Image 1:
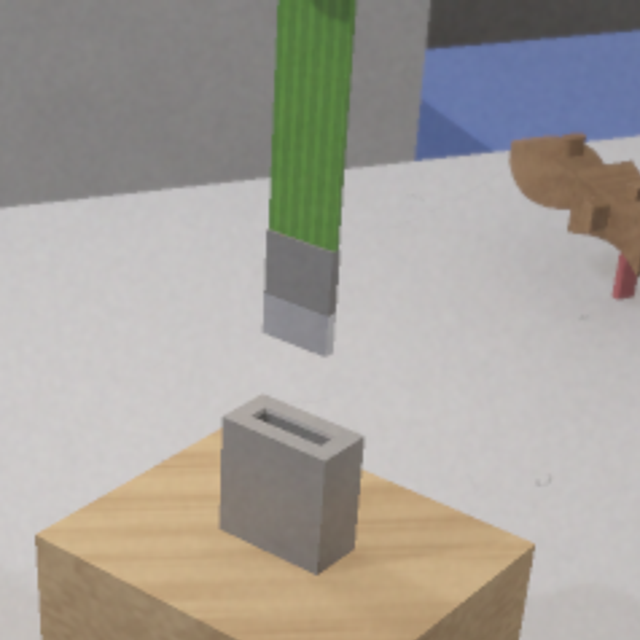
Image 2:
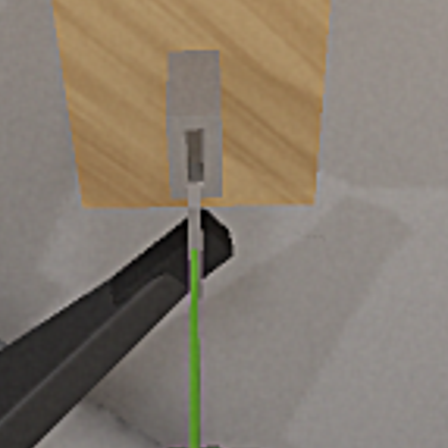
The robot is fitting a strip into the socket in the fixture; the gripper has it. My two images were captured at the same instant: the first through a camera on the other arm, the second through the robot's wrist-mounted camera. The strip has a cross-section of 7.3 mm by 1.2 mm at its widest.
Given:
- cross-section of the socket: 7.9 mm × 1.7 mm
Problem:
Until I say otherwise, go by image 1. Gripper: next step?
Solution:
It's lined up and straight, so push it straight in.
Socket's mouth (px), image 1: (292, 426)
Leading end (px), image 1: (297, 343)
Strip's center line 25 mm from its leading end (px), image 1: (313, 65)
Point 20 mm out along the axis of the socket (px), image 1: (304, 224)
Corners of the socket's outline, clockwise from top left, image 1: (255, 415), (266, 409), (331, 436), (320, 443)
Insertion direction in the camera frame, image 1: [-0.03, 0.79, 0.61]
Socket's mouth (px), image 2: (195, 158)
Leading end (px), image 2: (195, 208)
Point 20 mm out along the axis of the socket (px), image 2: (195, 284)
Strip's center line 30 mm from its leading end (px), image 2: (195, 439)
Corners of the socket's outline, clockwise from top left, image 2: (186, 131), (201, 131), (203, 184), (188, 184)
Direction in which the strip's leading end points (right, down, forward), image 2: [-0.04, -0.71, 0.70]
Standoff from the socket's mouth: 8.7 mm
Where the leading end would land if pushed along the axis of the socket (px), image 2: (195, 158)
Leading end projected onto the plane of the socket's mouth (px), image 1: (292, 426)
